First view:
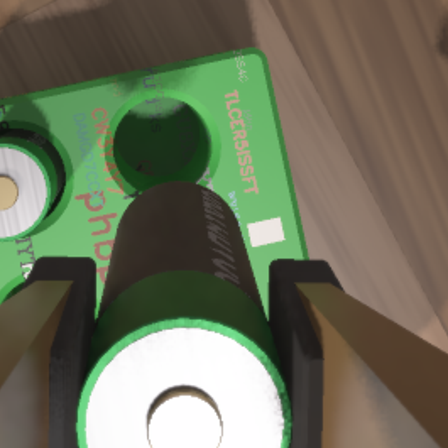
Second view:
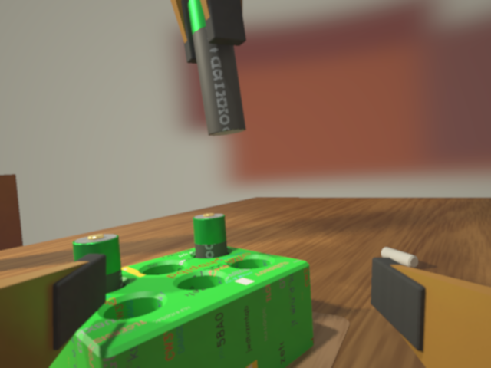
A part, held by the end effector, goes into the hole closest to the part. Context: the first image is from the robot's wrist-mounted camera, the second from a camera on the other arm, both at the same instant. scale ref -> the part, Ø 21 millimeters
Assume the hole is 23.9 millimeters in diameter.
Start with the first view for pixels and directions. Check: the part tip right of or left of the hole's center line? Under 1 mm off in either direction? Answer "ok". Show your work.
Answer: Tip at x=178, y=243, hole at x=162, y=147
Gap along the axis ≈ 73.8 mm
Pushed straight in, it lands at x=163, y=188
Its miss has a component of 0.9 px right
Scale that way ≈ 4.21 px/mm
Offset = 0.9 / 4.21 = 0.2 mm
Answer: ok
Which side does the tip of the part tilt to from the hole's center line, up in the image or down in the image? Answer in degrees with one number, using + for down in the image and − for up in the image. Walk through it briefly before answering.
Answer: Tip at x=178, y=243
50 mm back along its center line: x=182, y=351
If it were straight, that would be at x=199, y=320
The difference has a component of 30.9 px down in the image
At about 8.73 px/mm, that's 30.9 / 8.73 = 3.5 mm
Its tail end leans asin(3.5 / 50) = 4° that way, so its tip points up in the image
Answer: -4
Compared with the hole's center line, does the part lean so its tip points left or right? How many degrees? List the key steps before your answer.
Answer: Tip at x=178, y=243
50 mm back along its center line: x=182, y=351
If it were straight, that would be at x=199, y=320
The difference has a component of 17.2 px left
At about 8.65 px/mm, that's 17.2 / 8.65 = 2.0 mm
Its tail end leans asin(2.0 / 50) = 2° that way, so its tip points right
Answer: Right, 2°
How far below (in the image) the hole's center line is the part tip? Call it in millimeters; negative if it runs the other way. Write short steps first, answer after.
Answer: Tip at x=178, y=243, hole at x=162, y=147
Gap along the axis ≈ 73.8 mm
Pushed straight in, it lands at x=163, y=188
Its miss has a component of 41.3 px down in the image
Scale that way ≈ 4.22 px/mm
Offset = 41.3 / 4.22 = 9.8 mm
Answer: +9.8
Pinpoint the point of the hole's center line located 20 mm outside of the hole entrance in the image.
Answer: x=165, y=155
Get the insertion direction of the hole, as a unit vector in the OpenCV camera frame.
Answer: [-0.07, 0.03, 1.00]
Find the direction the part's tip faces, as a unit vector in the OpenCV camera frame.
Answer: [-0.03, -0.04, 1.00]
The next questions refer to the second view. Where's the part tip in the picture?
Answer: x=227, y=132
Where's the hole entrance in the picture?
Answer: x=250, y=261
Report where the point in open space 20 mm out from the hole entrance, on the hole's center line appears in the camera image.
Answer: x=248, y=227
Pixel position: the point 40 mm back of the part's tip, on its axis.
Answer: x=216, y=59
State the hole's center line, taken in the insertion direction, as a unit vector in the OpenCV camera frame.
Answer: [0.07, 1.00, 0.05]
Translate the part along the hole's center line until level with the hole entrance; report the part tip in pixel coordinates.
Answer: x=236, y=265
